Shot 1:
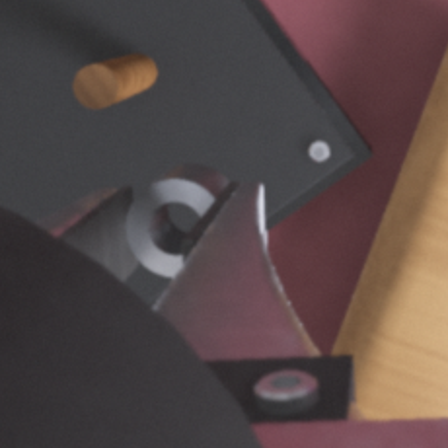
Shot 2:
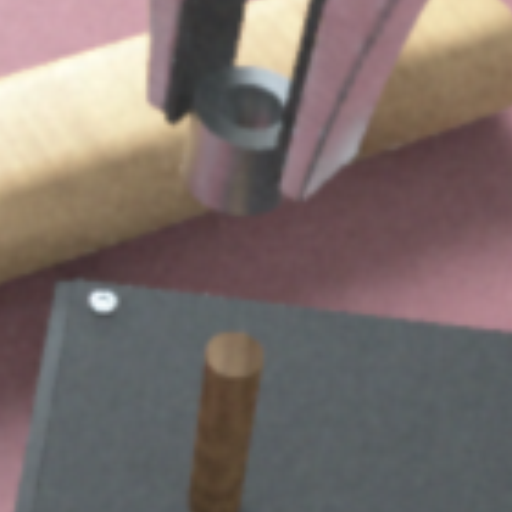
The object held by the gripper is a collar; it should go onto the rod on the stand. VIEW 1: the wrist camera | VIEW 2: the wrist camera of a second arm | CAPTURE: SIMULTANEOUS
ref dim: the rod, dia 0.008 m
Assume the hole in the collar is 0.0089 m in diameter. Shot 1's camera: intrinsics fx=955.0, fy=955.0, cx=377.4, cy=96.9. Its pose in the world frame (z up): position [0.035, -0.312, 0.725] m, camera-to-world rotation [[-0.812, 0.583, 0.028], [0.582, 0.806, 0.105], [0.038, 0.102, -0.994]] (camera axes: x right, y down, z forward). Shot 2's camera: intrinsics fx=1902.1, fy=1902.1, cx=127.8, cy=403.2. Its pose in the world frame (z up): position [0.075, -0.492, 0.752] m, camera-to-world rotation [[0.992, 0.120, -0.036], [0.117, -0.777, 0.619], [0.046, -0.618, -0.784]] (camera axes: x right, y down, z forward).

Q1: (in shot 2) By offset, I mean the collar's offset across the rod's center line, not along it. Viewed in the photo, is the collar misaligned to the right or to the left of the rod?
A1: Left

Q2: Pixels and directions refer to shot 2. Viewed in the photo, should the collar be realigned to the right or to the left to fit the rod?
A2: Right

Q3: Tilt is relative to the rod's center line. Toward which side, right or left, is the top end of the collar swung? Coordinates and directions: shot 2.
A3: right

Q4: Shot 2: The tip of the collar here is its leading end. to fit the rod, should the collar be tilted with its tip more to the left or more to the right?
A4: right

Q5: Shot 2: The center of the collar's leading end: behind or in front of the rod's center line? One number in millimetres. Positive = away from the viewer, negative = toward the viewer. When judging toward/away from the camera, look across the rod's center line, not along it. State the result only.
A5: 27.2

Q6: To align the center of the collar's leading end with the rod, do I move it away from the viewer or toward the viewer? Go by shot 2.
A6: Toward
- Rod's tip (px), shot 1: [95, 86]
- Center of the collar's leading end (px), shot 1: [193, 208]
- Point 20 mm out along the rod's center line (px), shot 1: [63, 98]
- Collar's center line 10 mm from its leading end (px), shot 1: [180, 223]
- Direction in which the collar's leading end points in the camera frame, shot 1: [0.02, -0.12, 0.99]
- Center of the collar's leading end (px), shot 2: [237, 175]
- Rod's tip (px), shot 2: [234, 354]
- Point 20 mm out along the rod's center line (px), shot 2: [249, 253]
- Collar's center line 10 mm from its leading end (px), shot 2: [248, 124]
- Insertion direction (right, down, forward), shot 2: [-0.05, 0.62, 0.78]
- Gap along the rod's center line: 6.8 mm
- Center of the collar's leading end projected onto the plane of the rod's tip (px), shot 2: [233, 209]
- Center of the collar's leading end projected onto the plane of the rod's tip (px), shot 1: [199, 200]
